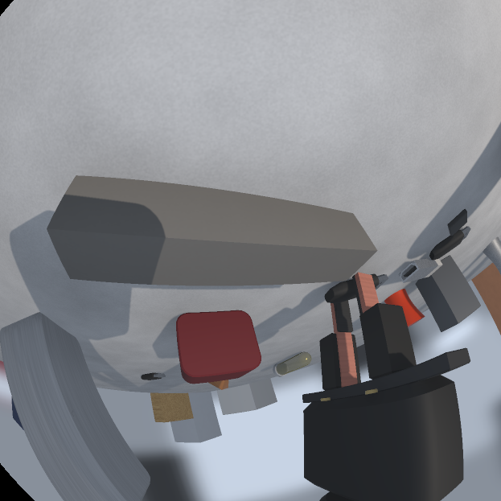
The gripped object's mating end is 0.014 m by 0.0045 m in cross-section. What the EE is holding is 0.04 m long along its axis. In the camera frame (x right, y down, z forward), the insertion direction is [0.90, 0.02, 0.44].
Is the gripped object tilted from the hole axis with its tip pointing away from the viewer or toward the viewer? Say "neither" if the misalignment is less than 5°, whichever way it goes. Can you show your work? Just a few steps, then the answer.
Tip at (381, 281)
30 mm back along its center line: (344, 291)
If it were straight, that would be at (348, 286)
The difference has a component of 4.9 px away from the viewer
At about 1.22 px/mm, that's 4.9 / 1.22 = 4.0 mm
Its tail end leans asin(4.0 / 30) = 8° that way, so its tip points toward the viewer
So: toward
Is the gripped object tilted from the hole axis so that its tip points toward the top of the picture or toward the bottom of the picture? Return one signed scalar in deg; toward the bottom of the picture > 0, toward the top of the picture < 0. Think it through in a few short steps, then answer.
Tip at (381, 281)
30 mm back along its center line: (344, 291)
If it were straight, that would be at (348, 286)
The difference has a component of 4.6 px toward the bottom of the picture
At about 1.79 px/mm, that's 4.6 / 1.79 = 2.6 mm
Its tail end leans asin(2.6 / 30) = 5° that way, so its tip points toward the top of the picture
So: -5
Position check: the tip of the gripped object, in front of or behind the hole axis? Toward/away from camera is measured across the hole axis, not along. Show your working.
Tip at (381, 281), hole at (408, 271)
Gap along the axis ≈ 27.0 mm
Pushed straight in, it lands at (403, 276)
Its miss has a component of 6.1 px away from the viewer
Scale that way ≈ 1.14 px/mm
Offset = 6.1 / 1.14 = 5.4 mm
So: behind
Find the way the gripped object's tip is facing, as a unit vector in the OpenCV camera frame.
[0.94, -0.10, 0.34]
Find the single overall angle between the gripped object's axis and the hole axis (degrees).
9°
